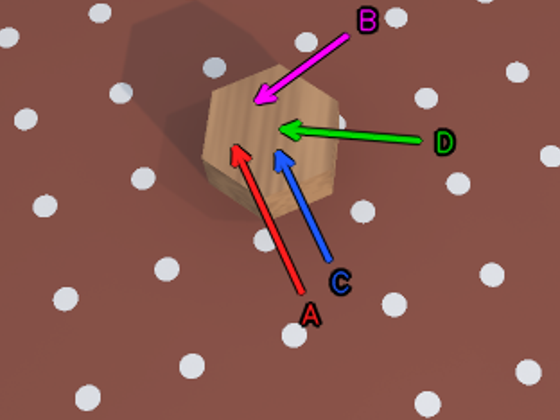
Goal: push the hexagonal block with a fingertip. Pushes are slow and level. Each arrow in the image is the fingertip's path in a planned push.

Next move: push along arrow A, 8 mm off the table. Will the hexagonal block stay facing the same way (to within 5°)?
No.
